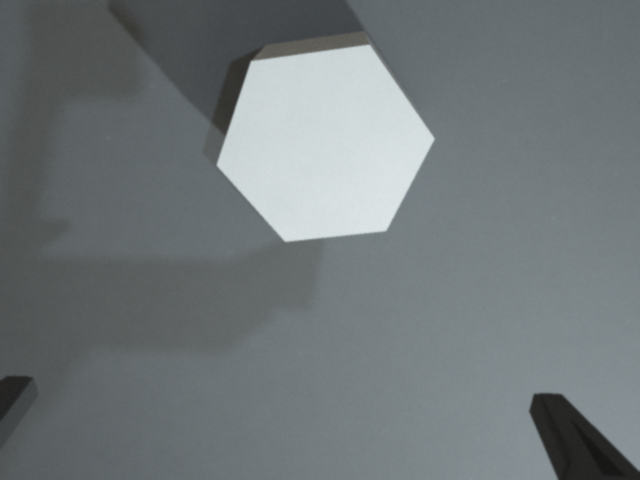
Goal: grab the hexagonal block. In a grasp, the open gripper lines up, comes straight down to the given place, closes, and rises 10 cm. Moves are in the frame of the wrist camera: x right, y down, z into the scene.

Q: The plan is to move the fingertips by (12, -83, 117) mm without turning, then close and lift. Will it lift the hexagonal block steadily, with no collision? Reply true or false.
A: true

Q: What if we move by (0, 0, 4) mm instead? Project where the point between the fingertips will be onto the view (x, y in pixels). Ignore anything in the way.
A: (282, 388)

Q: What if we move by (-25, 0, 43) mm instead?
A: (208, 350)

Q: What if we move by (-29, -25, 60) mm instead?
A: (205, 262)
